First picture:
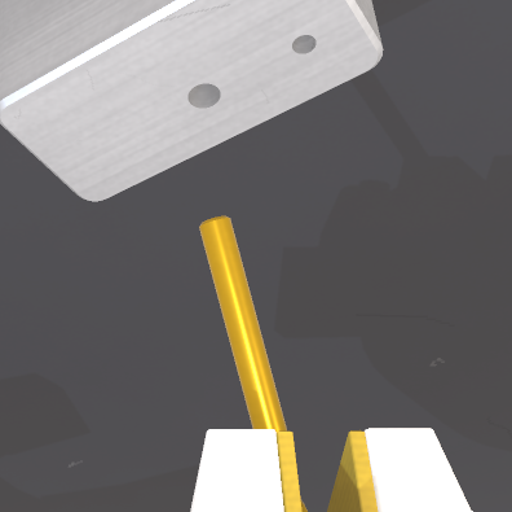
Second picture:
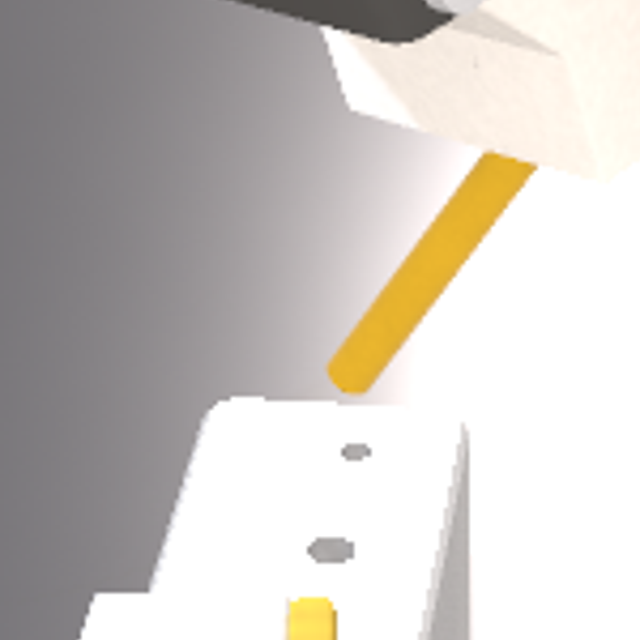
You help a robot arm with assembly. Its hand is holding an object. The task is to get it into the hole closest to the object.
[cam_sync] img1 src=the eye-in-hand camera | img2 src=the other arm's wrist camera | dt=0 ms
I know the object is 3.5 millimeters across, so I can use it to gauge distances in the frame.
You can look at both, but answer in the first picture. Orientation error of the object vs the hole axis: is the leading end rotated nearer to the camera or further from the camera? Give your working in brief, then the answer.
If it were straight, the object would be seen about 50° from end-on
It's seen about 81° from end-on
Its tail end leans 81 - 50 = 31° further from the camera, so its leading end points nearer to the camera
=> Nearer
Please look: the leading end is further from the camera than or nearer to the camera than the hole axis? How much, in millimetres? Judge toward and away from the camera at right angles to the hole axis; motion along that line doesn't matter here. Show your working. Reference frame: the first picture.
The first picture: leading end at (213, 219), hole at (204, 96)
The second picture: leading end at (346, 379), hole at (331, 550)
Let g be the gap along the axis, d the offset away from the first picture's camera, and s the offset to the right in the first picture
s ≈ -0.4 mm
In the first picture it looks 12.9 mm out along the axis: 0.7 g + 0.72 d = 12.9
In the second picture it looks 11.9 mm out along the axis: 0.79 g - 0.36 d + 0.49 s = 11.9
Solving: g = 16.3 mm, d = 2.1 mm
=> Further, 2.1 mm
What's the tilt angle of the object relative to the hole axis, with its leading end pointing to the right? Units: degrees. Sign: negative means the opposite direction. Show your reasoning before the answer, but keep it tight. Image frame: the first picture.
Leading end at (213, 219)
20 mm back along its center line: (262, 400)
If it were straight, that would be at (231, 377)
The difference has a component of 29.5 px to the right
At about 9.81 px/mm, that's 29.5 / 9.81 = 3.0 mm
Its tail end leans asin(3.0 / 20) = 9° that way, so its leading end points to the left
=> -9
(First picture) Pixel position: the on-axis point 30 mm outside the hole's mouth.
(228, 312)
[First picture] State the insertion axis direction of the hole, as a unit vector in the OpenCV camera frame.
[-0.04, -0.85, 0.52]
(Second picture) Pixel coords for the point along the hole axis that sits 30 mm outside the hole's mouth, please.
(316, 198)
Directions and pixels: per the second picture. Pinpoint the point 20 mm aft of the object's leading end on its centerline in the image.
(489, 188)
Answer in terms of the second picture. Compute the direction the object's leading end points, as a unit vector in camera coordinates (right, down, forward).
[-0.49, 0.60, 0.63]
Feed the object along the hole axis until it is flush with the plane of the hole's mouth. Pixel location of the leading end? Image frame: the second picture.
(353, 563)
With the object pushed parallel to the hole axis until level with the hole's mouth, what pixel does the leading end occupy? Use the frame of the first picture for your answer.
(202, 110)
